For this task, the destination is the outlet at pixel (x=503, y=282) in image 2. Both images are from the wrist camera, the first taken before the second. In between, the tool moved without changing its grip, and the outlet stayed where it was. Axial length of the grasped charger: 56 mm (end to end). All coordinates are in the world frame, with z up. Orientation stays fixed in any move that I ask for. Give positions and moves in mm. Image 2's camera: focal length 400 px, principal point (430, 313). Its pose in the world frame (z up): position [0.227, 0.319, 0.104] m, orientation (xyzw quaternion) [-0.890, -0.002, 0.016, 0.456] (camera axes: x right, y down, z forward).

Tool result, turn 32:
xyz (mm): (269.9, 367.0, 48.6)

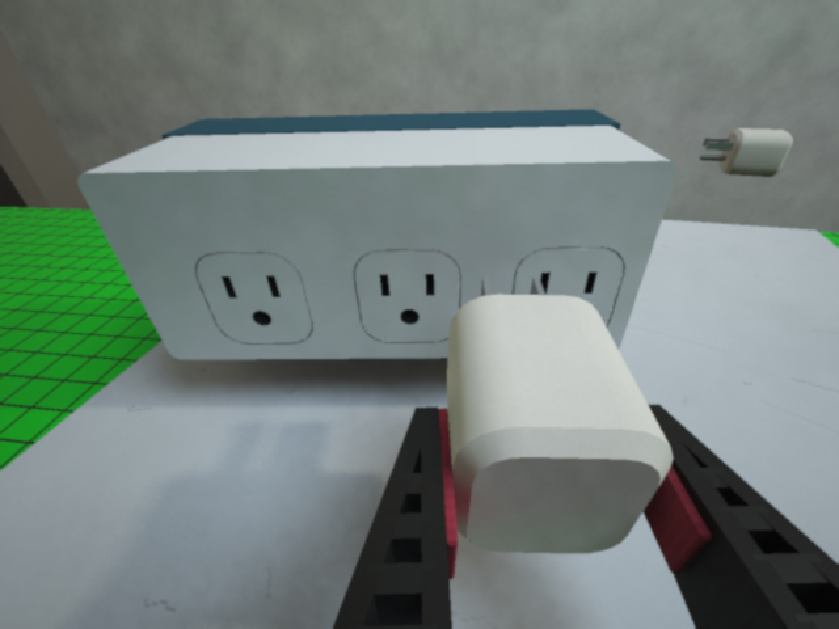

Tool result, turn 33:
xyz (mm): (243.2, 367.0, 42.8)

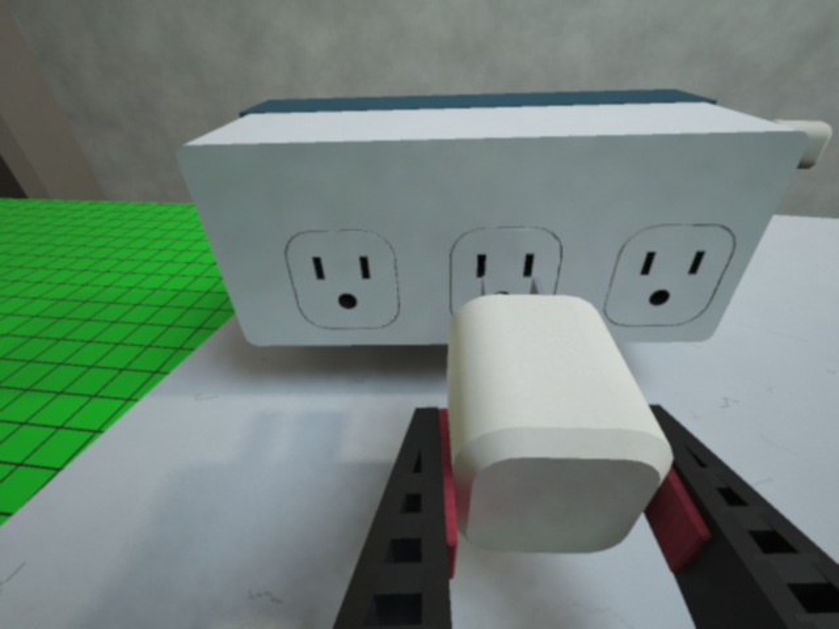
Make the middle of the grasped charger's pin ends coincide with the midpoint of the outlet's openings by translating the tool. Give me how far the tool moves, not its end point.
(-0.1, 7.2, 2.0)
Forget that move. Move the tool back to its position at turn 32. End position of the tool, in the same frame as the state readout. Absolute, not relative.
(269.9, 367.0, 48.6)
